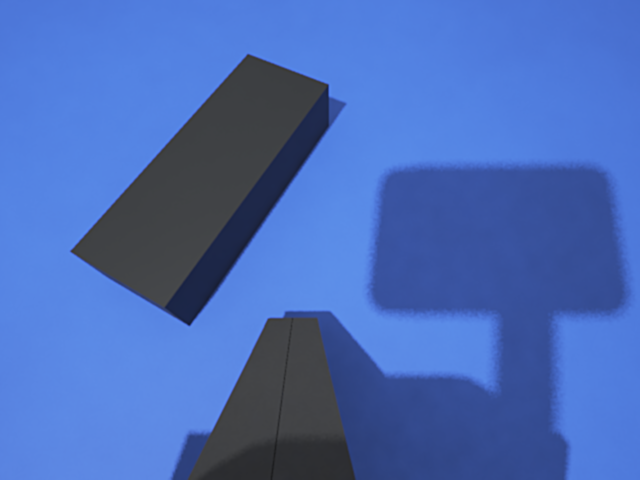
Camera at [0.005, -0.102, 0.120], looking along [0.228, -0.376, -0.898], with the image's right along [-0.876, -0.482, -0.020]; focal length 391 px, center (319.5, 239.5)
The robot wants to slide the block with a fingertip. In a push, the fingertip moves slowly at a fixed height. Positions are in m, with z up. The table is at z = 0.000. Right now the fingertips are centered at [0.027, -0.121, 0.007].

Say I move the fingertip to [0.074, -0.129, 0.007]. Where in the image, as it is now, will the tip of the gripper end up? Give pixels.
[182, 238]

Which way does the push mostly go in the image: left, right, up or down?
left

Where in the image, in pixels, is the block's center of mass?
[221, 178]

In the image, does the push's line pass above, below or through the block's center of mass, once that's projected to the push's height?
Below it

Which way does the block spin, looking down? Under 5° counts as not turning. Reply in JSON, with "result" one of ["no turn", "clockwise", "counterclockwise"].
{"result": "clockwise"}

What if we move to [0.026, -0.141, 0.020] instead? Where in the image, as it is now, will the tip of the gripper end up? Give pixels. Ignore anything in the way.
[329, 256]

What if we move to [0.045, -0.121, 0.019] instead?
[234, 283]

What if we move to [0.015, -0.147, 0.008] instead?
[370, 268]

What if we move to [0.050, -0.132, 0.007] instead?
[247, 261]

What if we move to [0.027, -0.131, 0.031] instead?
[305, 267]
